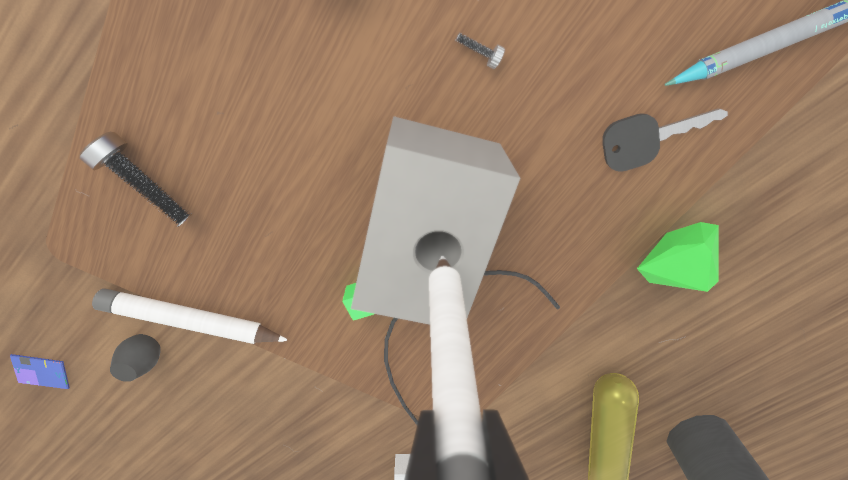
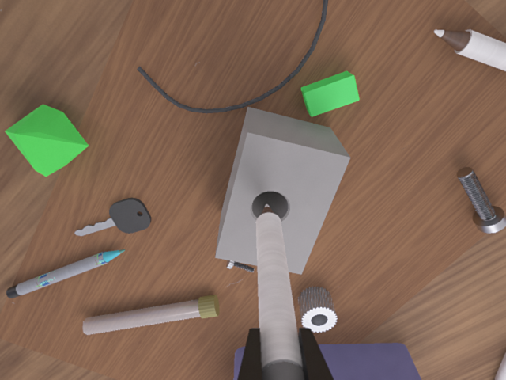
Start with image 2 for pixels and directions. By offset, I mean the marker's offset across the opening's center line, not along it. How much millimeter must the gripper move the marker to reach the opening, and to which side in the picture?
2 mm to the right

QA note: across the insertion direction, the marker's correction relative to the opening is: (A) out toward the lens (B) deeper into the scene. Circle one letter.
B

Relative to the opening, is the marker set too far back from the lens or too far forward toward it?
Too far forward toward the lens, 2 mm.

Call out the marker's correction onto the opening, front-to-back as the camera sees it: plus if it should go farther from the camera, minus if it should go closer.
+2 mm
